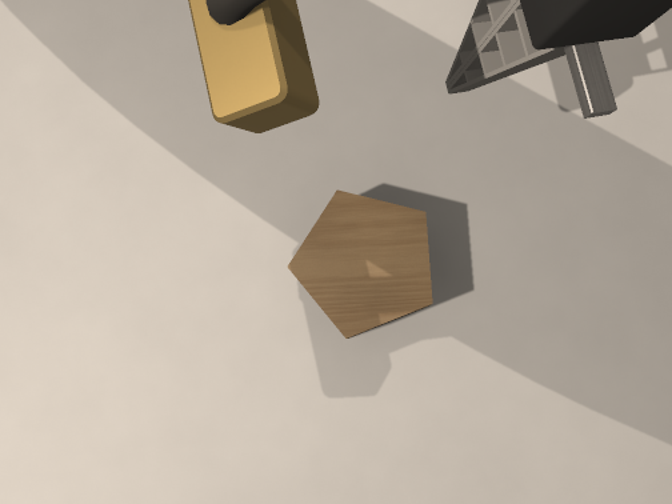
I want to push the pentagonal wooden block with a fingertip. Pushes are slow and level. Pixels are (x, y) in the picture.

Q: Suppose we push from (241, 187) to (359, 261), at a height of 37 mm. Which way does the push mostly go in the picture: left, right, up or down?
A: right

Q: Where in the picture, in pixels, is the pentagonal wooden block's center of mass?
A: (366, 265)

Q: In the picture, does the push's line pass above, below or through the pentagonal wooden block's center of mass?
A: Through it

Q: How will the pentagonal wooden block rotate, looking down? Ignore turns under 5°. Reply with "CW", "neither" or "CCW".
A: neither
